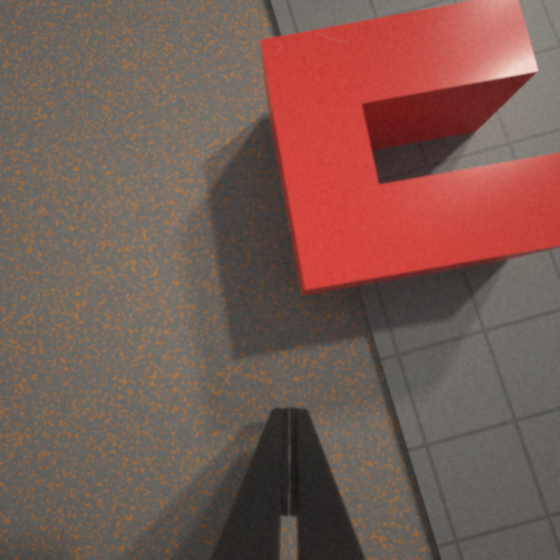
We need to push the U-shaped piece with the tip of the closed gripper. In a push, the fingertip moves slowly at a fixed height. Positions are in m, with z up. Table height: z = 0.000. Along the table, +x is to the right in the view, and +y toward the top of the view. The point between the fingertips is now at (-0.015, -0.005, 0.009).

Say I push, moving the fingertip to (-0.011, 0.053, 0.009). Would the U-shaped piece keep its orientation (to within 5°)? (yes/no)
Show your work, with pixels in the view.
The push goes from (289, 413) to (300, 247).
In the view, it goes mostly up.
The center of mass is at (386, 162). Projected to the push's height, it's at (380, 171).
The push's line passes left of the center of mass.
Pushing up, left of the center of mass, turns it clockwise.
Answer: no
